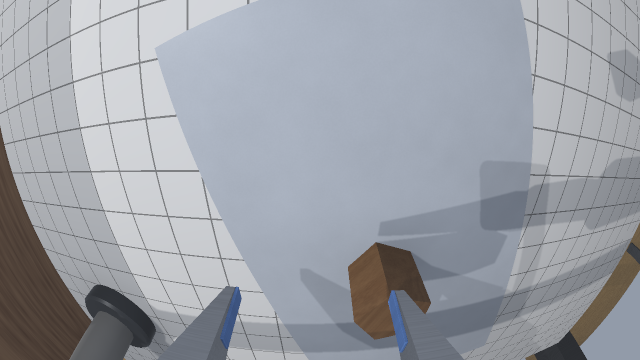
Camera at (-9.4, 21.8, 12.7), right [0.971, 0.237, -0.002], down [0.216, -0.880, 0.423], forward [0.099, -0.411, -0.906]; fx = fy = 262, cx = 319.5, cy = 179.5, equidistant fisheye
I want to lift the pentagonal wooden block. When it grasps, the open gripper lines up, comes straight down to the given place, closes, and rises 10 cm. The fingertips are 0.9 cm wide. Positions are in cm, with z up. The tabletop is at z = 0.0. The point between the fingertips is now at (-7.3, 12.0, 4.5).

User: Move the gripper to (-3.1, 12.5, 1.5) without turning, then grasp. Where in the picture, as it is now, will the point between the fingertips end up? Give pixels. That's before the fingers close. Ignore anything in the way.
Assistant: (387, 260)

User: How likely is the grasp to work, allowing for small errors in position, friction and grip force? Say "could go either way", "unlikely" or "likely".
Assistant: could go either way
